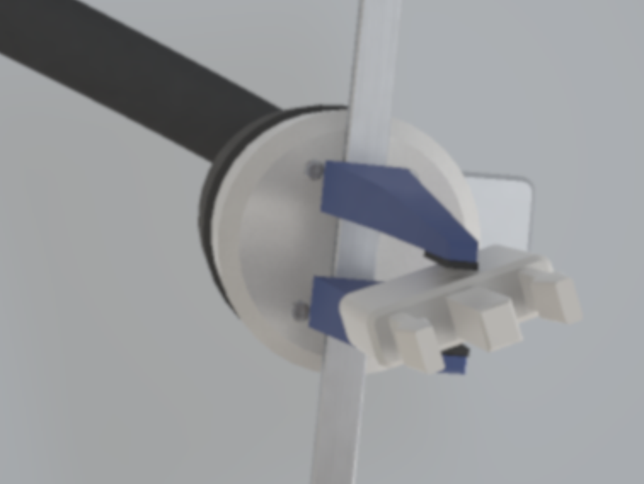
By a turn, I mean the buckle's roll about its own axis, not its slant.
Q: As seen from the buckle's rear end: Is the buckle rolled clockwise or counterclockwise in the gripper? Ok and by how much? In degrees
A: 23° clockwise
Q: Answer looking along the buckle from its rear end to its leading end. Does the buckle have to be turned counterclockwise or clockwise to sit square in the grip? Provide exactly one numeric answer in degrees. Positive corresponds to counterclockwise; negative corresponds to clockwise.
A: 23
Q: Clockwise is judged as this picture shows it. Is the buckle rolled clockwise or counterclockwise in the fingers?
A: Counterclockwise
